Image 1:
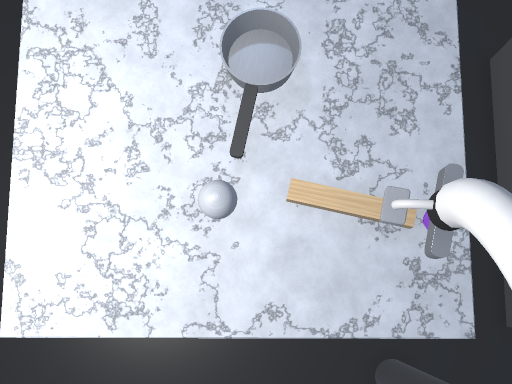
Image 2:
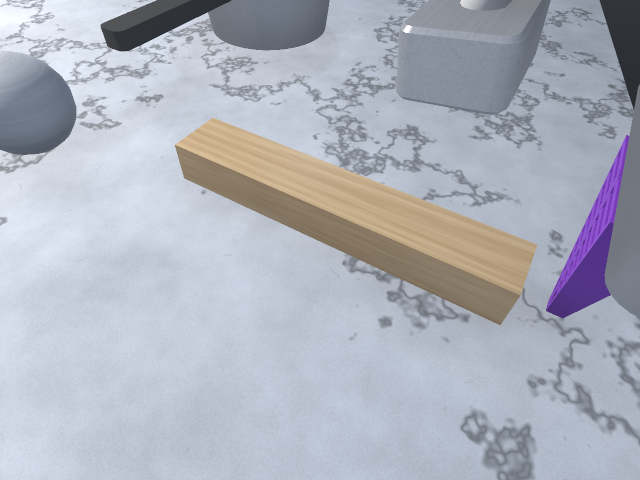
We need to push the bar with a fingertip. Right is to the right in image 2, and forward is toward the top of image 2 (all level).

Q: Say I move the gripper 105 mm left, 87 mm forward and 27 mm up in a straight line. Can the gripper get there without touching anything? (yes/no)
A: no
